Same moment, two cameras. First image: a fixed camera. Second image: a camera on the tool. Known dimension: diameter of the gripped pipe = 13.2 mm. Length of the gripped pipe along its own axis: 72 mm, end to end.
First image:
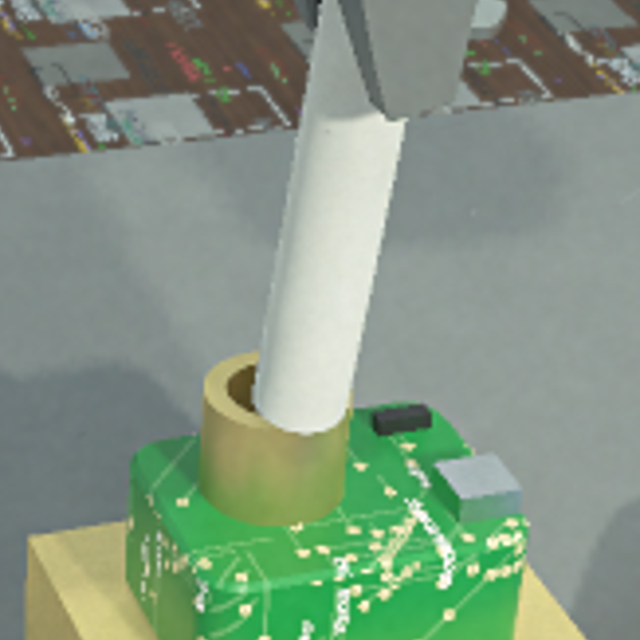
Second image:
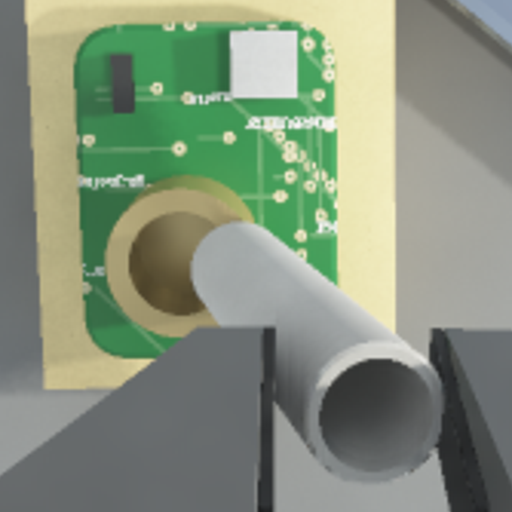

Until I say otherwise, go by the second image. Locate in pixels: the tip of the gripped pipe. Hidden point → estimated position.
(238, 269)
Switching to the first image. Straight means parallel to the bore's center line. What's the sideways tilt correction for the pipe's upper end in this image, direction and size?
Left, 4°
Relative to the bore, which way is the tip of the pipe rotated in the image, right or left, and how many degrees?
Left, 4 degrees
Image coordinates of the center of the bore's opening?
(278, 390)
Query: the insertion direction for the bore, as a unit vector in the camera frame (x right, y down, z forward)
[-0.03, 0.87, 0.50]
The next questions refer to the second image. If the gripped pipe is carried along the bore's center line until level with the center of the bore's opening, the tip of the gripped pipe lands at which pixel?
(239, 265)
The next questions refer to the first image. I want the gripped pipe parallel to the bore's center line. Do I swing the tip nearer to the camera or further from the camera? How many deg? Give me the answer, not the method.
10° nearer
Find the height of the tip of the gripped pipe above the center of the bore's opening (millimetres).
3.4
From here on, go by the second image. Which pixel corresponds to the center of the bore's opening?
(181, 264)
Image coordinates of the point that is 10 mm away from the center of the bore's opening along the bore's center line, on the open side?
(175, 277)
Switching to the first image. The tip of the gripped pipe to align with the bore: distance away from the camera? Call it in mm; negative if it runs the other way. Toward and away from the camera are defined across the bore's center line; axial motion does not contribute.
7.5
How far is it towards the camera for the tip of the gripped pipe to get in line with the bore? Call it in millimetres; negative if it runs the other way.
-7.5
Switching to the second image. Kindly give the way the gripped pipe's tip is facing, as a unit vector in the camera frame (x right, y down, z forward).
[-0.19, -0.18, 0.97]
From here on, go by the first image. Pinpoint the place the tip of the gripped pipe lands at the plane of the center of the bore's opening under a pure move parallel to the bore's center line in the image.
(297, 420)
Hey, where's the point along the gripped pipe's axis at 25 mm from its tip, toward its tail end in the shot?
(325, 264)
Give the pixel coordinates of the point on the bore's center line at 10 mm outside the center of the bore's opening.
(282, 329)
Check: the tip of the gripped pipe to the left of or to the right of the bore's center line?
Right
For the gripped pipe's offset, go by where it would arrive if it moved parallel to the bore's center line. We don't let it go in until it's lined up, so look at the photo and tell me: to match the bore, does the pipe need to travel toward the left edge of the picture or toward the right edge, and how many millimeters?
Toward the left edge, 3.1 mm
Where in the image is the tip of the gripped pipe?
(299, 400)
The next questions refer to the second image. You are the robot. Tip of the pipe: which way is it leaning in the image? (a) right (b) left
b
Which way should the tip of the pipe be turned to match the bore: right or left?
Right
